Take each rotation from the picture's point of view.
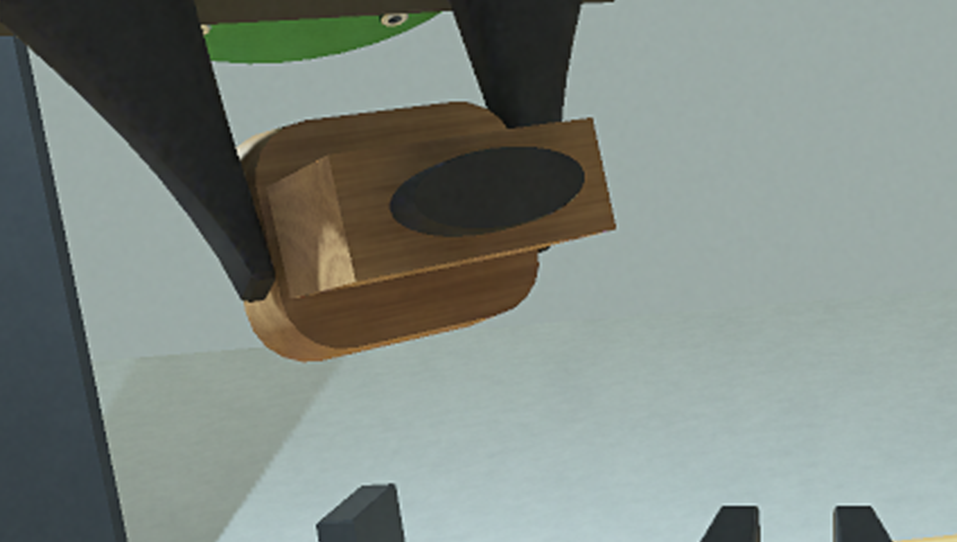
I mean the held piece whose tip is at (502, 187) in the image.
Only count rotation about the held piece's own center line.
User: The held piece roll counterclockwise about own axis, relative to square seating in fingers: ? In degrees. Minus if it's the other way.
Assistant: +2
